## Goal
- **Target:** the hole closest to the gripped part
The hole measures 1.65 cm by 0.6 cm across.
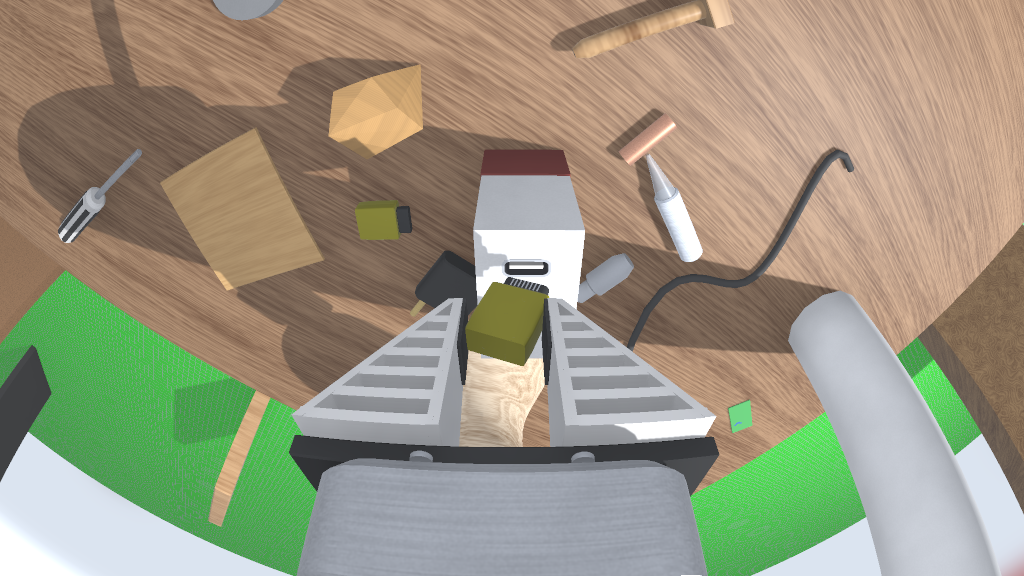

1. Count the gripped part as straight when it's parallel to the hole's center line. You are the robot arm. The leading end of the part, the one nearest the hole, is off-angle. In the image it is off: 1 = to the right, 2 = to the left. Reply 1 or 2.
1
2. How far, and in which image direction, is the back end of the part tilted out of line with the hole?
21° to the left
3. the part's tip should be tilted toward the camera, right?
no
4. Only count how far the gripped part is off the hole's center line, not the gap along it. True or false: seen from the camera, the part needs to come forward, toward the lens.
False
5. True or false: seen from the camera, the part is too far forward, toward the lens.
True
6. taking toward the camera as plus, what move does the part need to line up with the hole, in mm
-1.2 mm
